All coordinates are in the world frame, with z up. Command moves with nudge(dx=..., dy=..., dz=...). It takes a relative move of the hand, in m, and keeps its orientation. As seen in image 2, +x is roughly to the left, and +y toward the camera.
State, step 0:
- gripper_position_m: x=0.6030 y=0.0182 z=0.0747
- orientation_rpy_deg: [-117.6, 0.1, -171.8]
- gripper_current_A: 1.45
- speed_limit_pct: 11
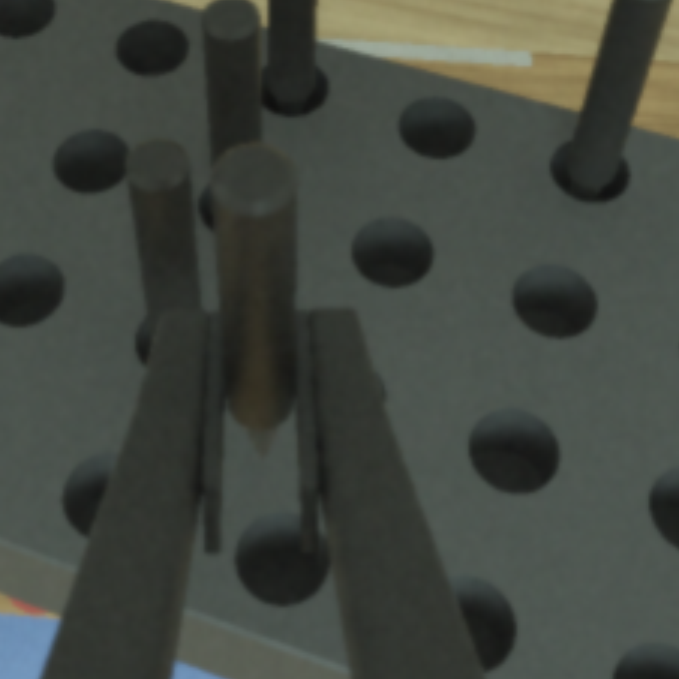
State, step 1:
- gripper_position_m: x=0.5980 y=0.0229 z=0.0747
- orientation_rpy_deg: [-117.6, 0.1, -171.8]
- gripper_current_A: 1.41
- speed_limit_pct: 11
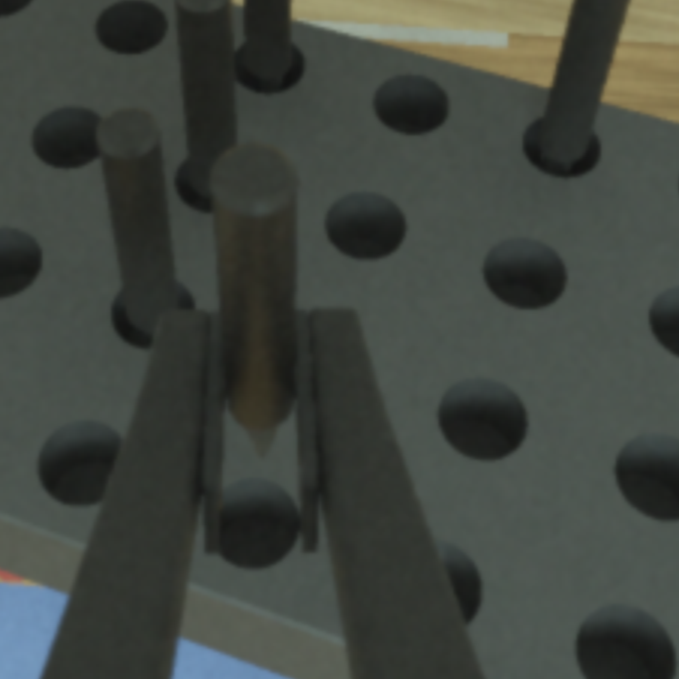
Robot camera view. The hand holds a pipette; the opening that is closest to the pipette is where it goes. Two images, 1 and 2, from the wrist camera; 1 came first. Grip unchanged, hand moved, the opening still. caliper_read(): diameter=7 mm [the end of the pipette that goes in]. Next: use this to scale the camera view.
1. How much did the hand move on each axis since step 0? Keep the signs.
x=-0.0050 y=0.0047 z=0.0000
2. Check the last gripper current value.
1.41 A
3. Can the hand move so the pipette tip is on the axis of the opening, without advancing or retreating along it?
nudge(dx=0.0015, dy=0.0003, dz=0.0000)
